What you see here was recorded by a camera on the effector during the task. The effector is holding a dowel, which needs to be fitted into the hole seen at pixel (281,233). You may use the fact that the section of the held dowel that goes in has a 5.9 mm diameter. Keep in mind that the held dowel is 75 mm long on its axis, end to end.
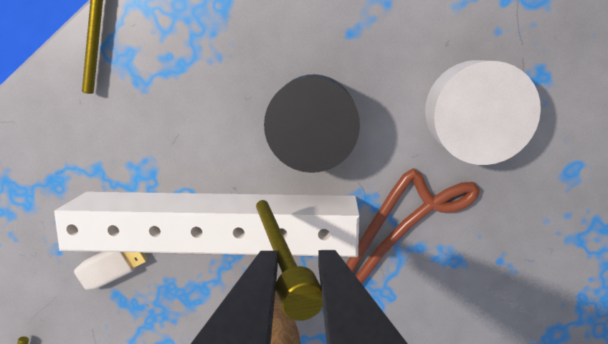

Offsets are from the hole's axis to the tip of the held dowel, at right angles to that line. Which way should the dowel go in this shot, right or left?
It should go right.
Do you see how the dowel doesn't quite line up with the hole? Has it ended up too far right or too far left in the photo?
It's ended up too far left.
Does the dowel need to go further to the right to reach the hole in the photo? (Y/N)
Y
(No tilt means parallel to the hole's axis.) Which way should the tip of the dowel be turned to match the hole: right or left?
Right
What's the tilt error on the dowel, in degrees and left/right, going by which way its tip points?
19° left
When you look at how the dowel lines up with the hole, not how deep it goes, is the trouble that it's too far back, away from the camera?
No
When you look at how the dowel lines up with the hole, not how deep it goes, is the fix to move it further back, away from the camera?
Yes
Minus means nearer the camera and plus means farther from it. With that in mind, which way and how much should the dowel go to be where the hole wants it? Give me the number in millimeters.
+17 mm
